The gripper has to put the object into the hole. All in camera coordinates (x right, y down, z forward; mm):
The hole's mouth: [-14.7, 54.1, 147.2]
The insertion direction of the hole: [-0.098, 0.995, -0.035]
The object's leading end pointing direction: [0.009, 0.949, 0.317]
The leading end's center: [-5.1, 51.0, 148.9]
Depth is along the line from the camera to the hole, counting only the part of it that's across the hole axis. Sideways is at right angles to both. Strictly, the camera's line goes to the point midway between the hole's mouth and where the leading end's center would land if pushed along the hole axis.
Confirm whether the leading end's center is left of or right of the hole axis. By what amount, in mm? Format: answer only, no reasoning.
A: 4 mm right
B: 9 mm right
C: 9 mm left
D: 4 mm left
B

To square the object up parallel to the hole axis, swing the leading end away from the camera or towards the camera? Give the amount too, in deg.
Towards, 20°

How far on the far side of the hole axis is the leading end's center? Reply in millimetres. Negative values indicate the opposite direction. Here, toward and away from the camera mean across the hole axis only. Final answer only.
1

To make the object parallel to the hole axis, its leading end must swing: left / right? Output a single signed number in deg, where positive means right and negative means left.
-6
